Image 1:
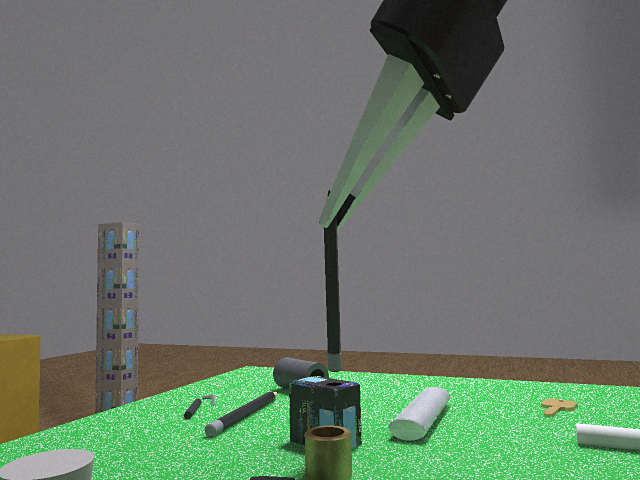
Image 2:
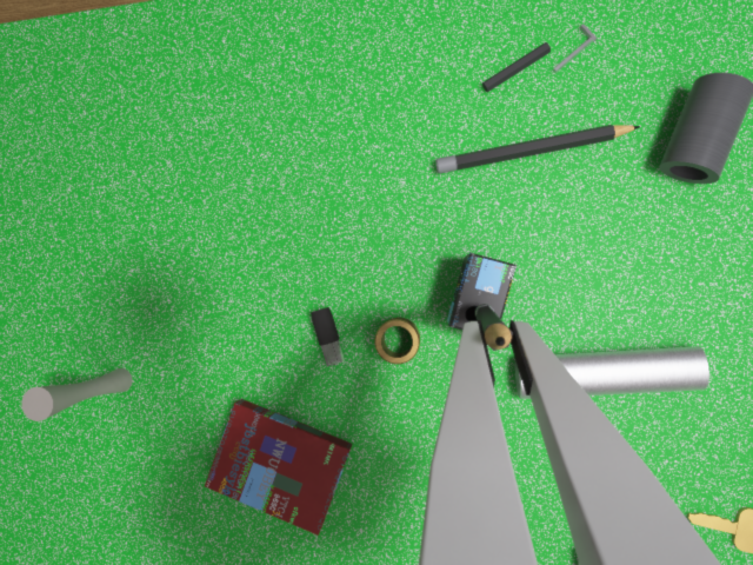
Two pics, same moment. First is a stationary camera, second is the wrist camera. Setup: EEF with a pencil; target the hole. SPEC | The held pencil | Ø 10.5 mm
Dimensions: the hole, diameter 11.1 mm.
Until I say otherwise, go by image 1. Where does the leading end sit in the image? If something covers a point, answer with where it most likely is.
(334, 370)

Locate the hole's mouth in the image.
(334, 384)

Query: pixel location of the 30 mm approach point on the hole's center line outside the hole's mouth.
(333, 342)

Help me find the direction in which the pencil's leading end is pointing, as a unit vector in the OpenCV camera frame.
[0.03, 1.00, -0.01]

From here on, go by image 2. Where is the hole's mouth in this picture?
(474, 315)

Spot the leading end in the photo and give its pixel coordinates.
(484, 312)

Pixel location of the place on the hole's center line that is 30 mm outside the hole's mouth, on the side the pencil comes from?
(479, 317)

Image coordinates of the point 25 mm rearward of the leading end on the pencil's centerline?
(486, 316)

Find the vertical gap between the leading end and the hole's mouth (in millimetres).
9.0

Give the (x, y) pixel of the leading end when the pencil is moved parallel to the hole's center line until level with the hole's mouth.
(482, 312)

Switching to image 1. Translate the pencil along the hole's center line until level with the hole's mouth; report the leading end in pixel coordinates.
(335, 382)

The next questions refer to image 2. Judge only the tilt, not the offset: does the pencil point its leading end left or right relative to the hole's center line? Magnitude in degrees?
4 degrees right

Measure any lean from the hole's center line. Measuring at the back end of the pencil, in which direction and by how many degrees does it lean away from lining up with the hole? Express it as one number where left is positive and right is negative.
+4°

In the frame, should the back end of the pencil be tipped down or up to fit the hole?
up

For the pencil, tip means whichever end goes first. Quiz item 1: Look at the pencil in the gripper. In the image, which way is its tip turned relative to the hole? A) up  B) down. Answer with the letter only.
A

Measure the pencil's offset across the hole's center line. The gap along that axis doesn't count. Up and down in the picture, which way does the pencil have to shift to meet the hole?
Down
